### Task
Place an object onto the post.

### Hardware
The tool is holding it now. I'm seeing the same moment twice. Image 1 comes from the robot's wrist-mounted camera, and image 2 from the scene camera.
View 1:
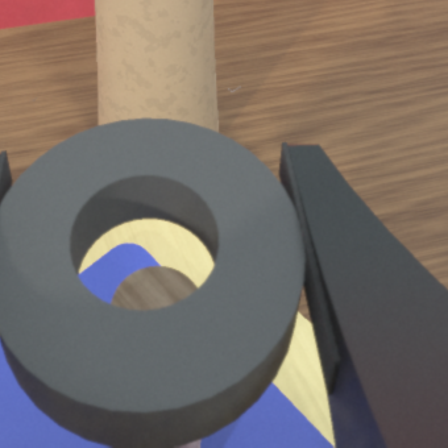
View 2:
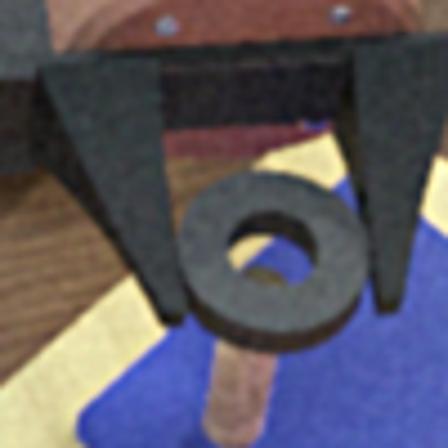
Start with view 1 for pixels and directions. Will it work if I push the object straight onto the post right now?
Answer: Yes. It's lined up and straight, so push it straight on.
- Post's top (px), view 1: (156, 309)
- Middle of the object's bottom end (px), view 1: (147, 280)
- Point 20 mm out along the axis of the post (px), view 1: (152, 215)
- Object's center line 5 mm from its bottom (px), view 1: (145, 257)
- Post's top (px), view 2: (259, 291)
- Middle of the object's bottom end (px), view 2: (268, 274)
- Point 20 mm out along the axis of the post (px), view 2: (270, 236)
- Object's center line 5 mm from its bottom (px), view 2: (271, 260)
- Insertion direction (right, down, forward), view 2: [0.00, 0.58, 0.82]
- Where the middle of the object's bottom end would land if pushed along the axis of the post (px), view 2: (264, 292)
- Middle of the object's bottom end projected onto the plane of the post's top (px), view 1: (148, 308)
